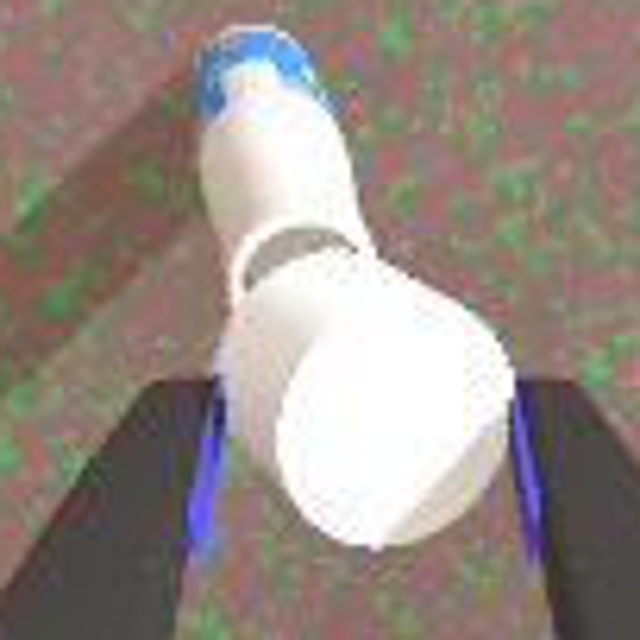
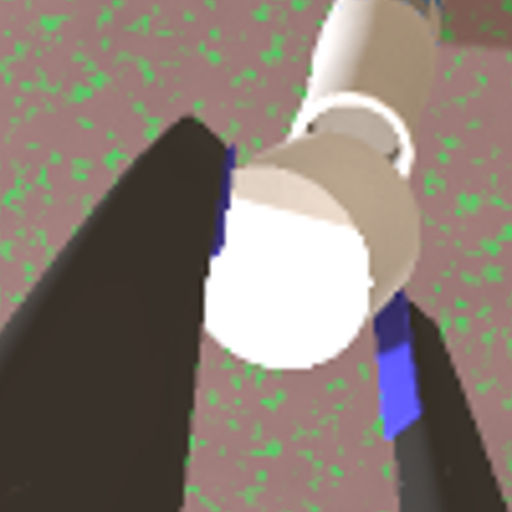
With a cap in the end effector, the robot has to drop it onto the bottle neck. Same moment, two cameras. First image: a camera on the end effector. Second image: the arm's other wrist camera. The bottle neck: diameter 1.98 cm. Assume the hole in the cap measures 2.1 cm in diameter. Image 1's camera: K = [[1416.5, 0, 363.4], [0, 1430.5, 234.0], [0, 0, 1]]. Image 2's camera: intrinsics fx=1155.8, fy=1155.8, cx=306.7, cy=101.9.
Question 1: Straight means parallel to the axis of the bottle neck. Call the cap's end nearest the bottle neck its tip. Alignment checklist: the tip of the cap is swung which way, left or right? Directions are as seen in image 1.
left

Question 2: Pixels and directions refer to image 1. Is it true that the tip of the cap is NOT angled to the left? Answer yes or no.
no

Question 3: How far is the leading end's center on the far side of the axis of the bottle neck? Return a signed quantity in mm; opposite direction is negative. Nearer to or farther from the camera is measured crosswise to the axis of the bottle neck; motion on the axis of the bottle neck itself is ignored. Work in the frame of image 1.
-0.5

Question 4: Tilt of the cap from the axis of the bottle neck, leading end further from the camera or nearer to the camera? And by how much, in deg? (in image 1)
2° further

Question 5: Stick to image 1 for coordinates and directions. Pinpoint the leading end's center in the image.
(325, 364)

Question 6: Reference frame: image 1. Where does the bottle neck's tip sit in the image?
(305, 285)

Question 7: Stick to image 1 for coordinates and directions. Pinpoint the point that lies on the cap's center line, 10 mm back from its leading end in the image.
(361, 392)

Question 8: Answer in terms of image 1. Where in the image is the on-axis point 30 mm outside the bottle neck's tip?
(332, 389)

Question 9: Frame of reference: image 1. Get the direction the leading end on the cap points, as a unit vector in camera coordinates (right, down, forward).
[-0.40, -0.22, 0.89]

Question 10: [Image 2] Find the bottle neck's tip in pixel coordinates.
(350, 152)

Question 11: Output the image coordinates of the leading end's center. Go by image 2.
(331, 222)

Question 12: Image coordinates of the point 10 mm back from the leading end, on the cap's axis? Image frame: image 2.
(302, 244)

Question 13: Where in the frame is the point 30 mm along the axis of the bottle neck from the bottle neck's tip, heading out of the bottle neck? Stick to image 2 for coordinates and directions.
(328, 236)

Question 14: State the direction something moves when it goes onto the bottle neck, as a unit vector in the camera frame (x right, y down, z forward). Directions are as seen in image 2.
[0.14, -0.33, 0.93]

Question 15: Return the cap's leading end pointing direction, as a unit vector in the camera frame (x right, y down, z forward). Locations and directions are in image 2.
[0.39, -0.19, 0.90]

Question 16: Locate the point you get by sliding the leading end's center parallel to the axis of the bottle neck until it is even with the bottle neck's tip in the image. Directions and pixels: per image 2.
(349, 155)

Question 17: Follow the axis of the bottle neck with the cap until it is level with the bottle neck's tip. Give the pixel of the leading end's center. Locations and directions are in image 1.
(303, 281)
